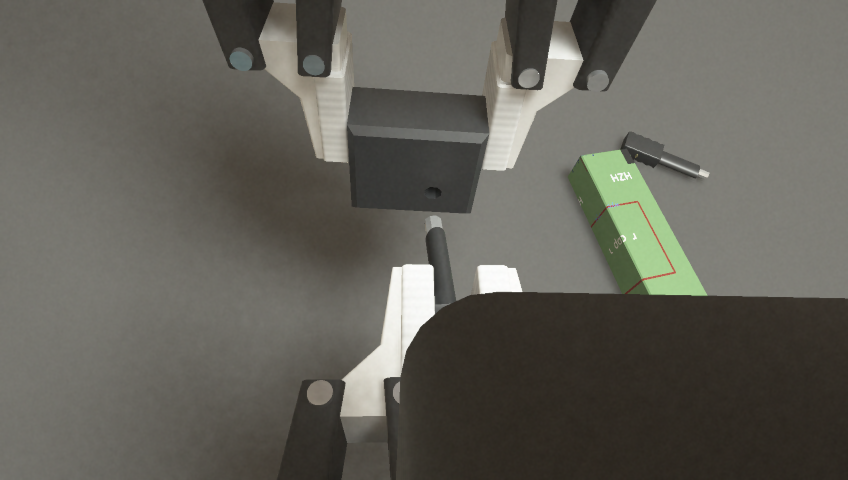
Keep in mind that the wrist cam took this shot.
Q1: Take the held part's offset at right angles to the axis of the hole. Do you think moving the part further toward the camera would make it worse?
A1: No

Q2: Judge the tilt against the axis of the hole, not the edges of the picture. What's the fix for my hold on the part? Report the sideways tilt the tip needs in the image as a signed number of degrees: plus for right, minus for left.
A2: 7°

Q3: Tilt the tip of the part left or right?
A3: Right

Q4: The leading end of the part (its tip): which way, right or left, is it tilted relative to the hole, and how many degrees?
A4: Left, 7°
